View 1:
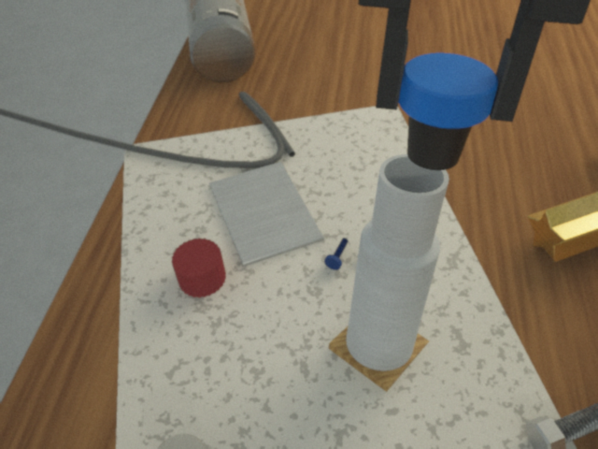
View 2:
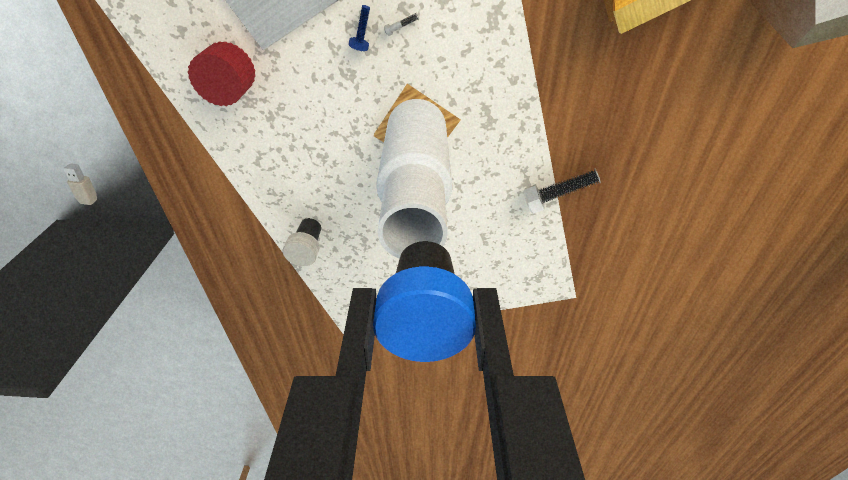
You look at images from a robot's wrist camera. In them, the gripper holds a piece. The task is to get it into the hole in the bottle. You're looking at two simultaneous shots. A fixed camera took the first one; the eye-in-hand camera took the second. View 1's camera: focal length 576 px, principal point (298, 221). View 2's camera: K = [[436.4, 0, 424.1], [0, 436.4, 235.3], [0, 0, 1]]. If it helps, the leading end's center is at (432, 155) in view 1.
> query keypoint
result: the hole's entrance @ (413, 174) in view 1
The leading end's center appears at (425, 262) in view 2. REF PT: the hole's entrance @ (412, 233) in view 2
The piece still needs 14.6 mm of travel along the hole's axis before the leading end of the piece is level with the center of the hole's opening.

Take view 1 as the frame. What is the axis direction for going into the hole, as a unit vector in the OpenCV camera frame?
[-0.03, 0.74, 0.67]

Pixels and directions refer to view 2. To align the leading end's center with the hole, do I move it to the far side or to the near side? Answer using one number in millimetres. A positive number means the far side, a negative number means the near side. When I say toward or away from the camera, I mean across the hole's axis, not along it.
-5

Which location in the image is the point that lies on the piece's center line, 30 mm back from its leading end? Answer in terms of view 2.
(424, 312)

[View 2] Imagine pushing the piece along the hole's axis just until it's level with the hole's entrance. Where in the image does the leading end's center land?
(425, 242)

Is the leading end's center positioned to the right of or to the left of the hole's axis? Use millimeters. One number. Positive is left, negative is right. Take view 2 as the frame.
-6

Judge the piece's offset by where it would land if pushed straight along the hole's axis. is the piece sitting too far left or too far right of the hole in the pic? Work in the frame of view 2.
too far right

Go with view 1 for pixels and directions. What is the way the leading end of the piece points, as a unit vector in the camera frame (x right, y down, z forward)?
[-0.02, 0.75, 0.67]

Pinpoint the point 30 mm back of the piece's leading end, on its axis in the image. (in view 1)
(446, 92)

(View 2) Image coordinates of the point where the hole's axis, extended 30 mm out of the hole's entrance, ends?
(410, 277)

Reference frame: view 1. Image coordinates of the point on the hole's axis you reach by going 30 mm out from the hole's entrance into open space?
(425, 117)

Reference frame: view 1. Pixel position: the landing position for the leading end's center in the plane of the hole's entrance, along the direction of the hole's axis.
(426, 181)

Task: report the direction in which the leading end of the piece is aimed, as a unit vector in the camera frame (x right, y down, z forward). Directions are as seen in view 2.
[0.01, -0.58, 0.82]

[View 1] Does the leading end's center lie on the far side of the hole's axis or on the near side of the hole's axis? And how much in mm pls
Near side, 4 mm

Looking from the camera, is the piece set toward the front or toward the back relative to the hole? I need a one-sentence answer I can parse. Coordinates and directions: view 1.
It is set toward the front.
